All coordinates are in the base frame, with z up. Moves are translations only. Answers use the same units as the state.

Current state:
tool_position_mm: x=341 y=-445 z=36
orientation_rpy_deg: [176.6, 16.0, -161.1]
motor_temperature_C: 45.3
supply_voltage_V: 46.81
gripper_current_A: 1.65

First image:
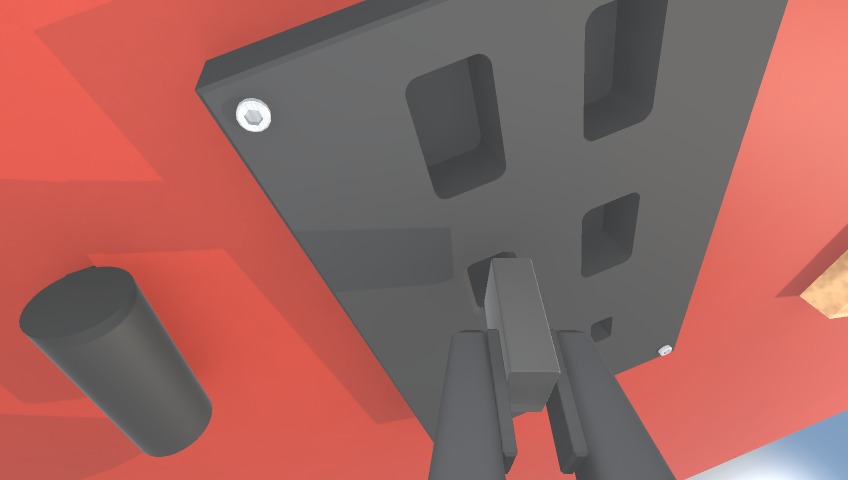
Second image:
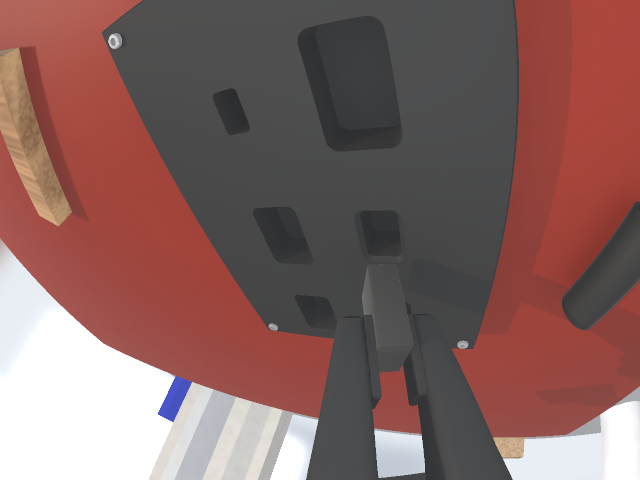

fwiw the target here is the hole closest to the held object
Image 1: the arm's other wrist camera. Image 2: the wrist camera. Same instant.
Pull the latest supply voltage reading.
46.81 V

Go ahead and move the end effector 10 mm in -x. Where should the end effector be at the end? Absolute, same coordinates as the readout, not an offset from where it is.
x=331 y=-445 z=36
